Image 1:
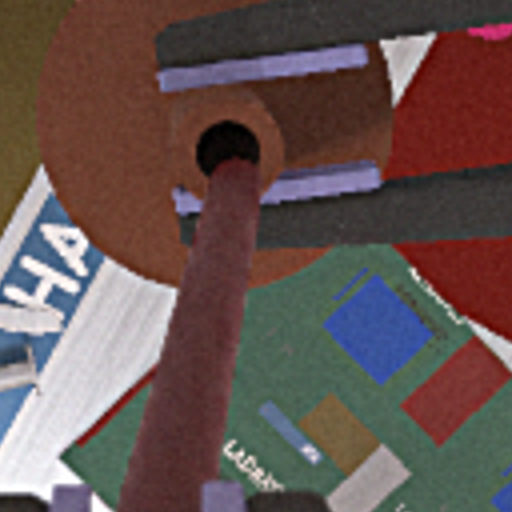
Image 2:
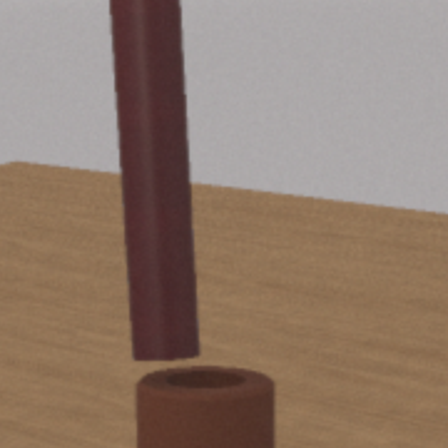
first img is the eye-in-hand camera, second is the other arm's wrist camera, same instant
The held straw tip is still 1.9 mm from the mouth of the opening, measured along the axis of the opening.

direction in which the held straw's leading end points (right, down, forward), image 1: [0.09, -0.25, 0.96]
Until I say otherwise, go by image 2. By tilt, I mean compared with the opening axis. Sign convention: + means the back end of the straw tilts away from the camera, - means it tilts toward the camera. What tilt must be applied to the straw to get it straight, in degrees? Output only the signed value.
-5
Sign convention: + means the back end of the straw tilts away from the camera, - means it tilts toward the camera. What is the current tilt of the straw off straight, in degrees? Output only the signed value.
+5
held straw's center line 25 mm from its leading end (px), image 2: [146, 33]
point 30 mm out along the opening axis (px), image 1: [240, 189]
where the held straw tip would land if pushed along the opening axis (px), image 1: [235, 183]
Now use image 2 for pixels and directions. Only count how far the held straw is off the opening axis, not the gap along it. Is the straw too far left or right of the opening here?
left
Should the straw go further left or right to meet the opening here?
right
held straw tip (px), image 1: [236, 185]
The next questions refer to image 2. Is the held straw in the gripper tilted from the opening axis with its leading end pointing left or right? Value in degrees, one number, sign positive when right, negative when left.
3
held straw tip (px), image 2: [166, 357]
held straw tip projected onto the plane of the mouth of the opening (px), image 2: [166, 380]
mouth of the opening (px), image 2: [205, 379]
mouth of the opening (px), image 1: [227, 153]
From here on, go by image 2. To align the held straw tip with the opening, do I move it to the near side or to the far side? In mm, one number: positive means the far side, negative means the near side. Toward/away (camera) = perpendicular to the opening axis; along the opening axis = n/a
0.4
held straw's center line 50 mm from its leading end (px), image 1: [210, 303]
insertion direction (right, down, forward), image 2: [0.00, 0.96, 0.28]
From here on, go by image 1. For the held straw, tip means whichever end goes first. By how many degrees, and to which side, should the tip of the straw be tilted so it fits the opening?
5° to the left
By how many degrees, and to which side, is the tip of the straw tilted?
5° to the right
